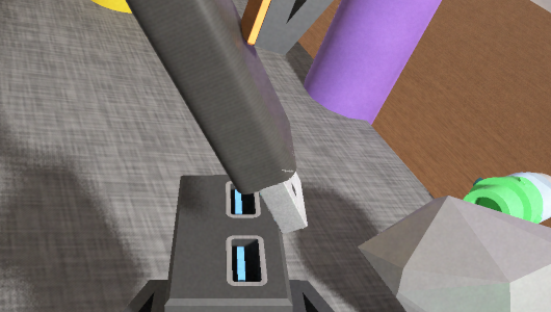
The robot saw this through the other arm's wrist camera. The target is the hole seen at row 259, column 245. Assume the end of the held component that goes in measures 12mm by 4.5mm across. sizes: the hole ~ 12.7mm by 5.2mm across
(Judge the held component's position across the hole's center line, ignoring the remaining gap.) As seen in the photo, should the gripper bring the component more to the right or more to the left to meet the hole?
It should bring it more to the left.
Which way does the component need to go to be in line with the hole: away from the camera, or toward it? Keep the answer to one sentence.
It needs to go away from the camera.
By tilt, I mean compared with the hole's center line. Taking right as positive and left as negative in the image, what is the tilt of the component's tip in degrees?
24°
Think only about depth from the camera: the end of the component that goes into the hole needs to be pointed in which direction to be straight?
Toward the camera
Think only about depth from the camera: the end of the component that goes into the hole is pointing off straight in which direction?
Away from the camera
